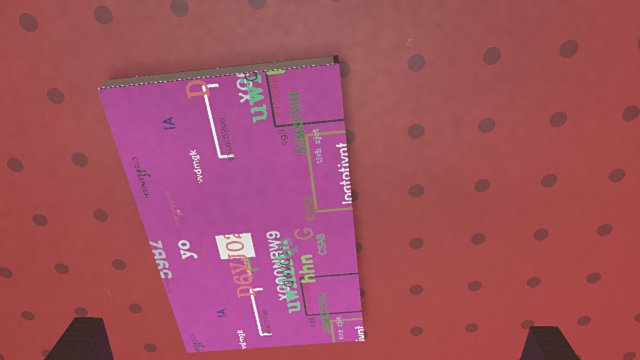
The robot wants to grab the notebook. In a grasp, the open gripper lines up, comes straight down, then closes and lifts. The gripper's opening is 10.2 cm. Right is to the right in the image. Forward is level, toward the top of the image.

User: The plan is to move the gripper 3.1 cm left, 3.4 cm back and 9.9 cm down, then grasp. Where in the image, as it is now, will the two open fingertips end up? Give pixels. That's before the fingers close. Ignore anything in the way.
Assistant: (140, 226) and (364, 231)

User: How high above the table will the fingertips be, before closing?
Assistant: 0.8 cm

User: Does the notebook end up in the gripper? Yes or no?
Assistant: Yes

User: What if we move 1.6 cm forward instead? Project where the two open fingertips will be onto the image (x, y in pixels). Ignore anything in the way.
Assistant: (95, 293) and (536, 302)

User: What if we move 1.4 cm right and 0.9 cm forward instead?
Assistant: (161, 316) and (590, 324)
